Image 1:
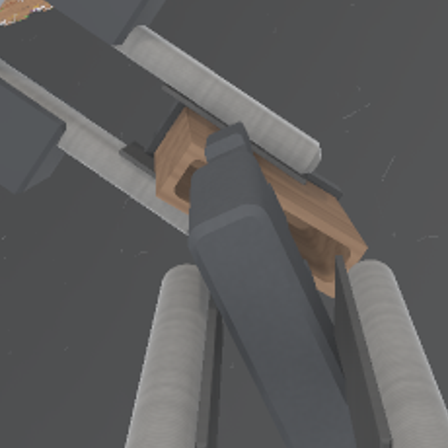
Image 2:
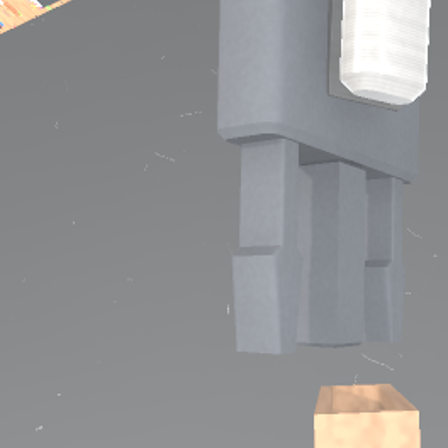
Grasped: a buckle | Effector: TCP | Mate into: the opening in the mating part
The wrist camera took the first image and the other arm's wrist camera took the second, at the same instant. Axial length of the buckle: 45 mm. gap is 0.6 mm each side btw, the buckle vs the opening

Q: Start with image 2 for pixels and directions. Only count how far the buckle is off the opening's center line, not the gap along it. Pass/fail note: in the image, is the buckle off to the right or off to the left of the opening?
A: Off to the left
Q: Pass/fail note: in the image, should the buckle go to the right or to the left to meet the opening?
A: To the right
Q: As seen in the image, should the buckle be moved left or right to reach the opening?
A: Right
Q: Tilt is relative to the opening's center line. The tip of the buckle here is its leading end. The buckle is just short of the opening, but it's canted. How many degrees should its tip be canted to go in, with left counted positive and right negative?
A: -3°
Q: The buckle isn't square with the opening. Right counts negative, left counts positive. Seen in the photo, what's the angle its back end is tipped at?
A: -3°
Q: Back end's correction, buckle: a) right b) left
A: b
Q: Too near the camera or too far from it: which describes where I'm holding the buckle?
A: Too near the camera.
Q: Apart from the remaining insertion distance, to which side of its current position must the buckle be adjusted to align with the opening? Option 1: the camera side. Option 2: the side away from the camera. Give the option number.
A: 2
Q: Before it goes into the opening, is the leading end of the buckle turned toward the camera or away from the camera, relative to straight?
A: away
